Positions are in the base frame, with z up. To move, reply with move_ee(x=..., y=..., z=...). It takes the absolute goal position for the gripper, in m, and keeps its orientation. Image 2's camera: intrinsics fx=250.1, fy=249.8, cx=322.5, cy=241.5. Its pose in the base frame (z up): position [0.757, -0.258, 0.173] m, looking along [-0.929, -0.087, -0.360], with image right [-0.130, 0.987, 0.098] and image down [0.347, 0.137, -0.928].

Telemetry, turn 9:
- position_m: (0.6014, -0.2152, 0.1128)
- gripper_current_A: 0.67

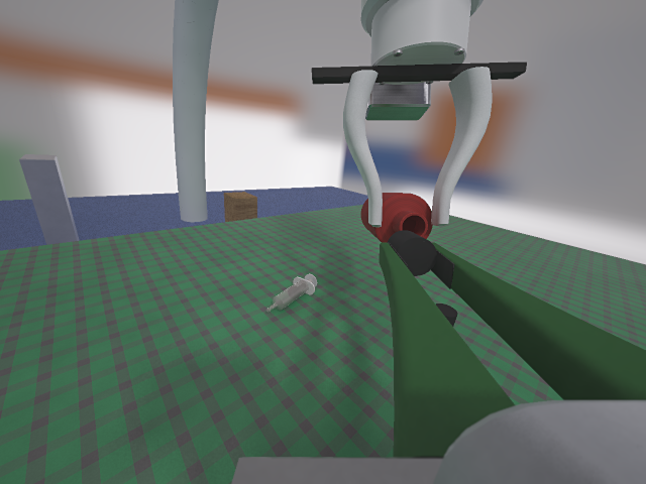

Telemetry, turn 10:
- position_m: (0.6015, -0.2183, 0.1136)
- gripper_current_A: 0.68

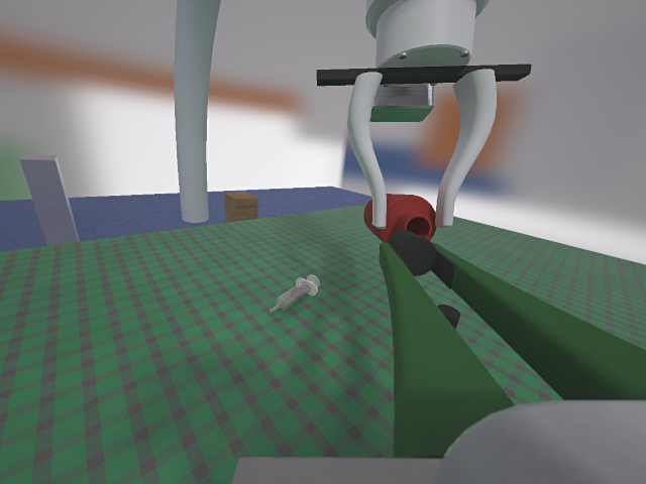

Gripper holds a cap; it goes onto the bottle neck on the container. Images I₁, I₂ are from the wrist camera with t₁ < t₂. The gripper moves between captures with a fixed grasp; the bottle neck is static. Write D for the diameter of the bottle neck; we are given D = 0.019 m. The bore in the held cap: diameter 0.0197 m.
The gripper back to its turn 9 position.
move_ee(x=0.6014, y=-0.2152, z=0.1128)
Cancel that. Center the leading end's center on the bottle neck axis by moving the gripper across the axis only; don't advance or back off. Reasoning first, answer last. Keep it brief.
Now at (0.6015, -0.2183, 0.1136)
Move by (-0.0030, 0.0075, 0.0131)
x: 0.6015 - 0.0030 = 0.5985
y: -0.2183 + 0.0075 = -0.2108
z: 0.1136 + 0.0131 = 0.1267
So: move_ee(x=0.5985, y=-0.2108, z=0.1267)
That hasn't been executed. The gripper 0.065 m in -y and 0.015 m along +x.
move_ee(x=0.6165, y=-0.2833, z=0.1136)
